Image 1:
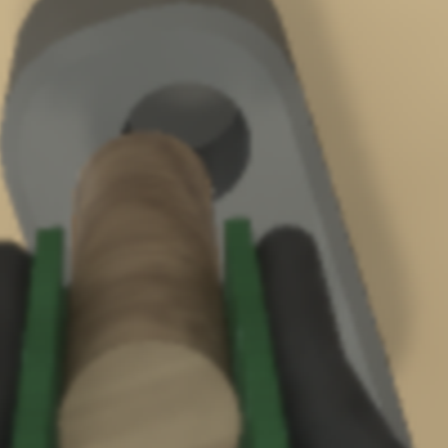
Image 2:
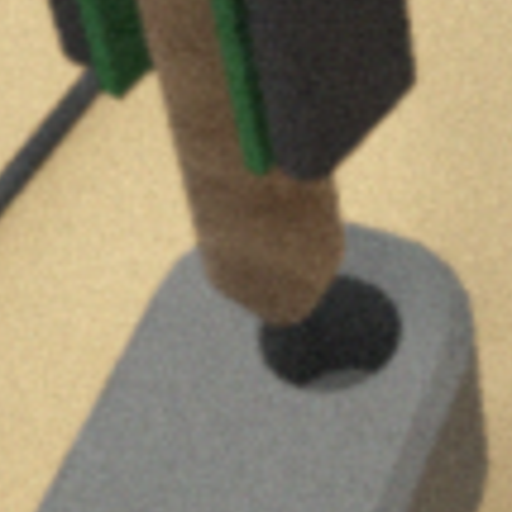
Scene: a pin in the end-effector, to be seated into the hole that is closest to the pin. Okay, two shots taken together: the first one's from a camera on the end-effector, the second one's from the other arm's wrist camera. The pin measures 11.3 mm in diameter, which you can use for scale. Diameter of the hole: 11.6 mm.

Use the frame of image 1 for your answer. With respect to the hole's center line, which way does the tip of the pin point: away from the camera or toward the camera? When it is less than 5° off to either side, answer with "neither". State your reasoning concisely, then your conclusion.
Tip at [142, 165]
30 mm back along its center line: [146, 332]
If it were straight, that would be at [146, 332]
The difference has a component of 0.0 px toward the camera
At about 13.62 px/mm, that's 0.0 / 13.62 = 0.0 mm
Its back end leans asin(0.0 / 30) = 0° that way
Answer: neither

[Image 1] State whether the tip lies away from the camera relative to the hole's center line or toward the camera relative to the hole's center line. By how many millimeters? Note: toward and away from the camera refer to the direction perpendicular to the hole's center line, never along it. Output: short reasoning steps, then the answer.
Image 1: tip at [142, 165], hole at [185, 146]
Image 2: tip at [284, 301], hole at [330, 332]
Let g be the gap along the axis, d the offset away from image 1's camera, and s the offset to the right in image 1
s ≈ -3.8 mm
In image 1 it looks 1.3 mm out along the axis: 0.36 g + 0.93 d + 0.03 s = 1.3
In image 2 it looks 3.2 mm out along the axis: 0.59 g - 0.58 d - 0.56 s = 3.2
Solving: g = 2.4 mm, d = 0.6 mm
Answer: away, 0.6 mm
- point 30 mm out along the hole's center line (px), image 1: [199, 304]
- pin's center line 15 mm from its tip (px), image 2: [260, 183]
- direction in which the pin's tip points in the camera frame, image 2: [0.04, 0.68, 0.73]
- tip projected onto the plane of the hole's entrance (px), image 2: [287, 317]
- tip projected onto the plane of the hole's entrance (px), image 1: [142, 155]
